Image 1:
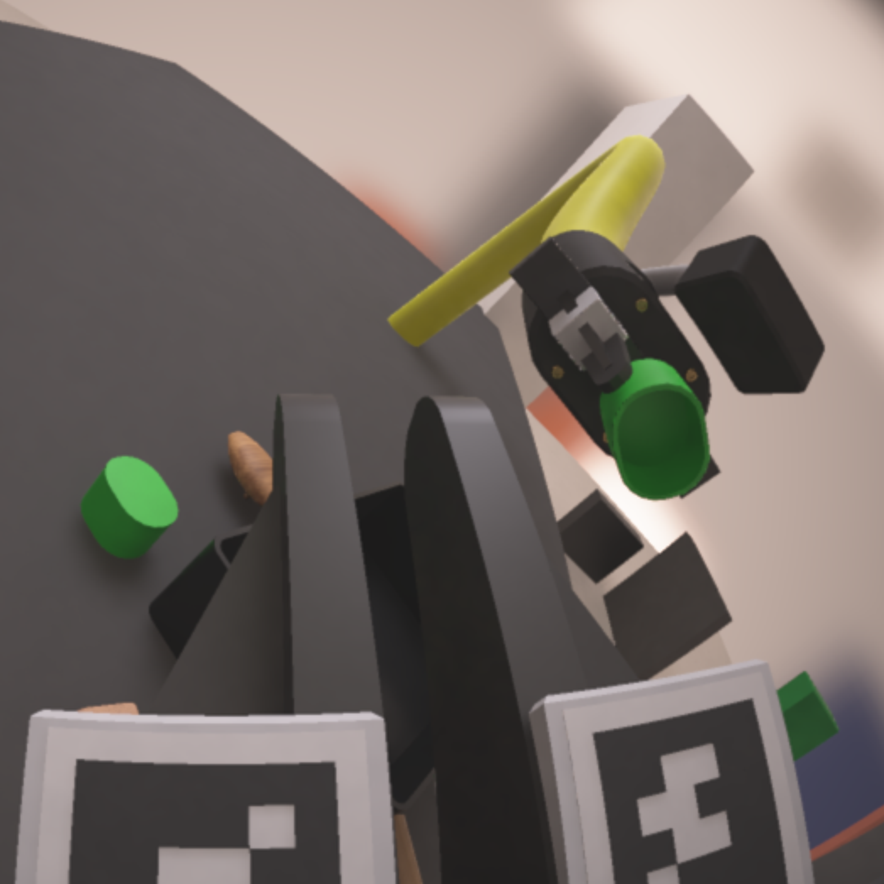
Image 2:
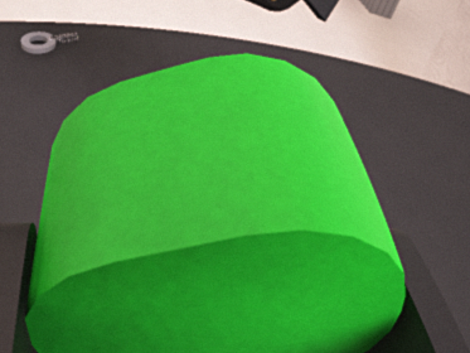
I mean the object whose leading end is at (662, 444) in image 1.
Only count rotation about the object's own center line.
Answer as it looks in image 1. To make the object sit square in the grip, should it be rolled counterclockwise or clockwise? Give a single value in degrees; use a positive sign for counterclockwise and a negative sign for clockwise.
23
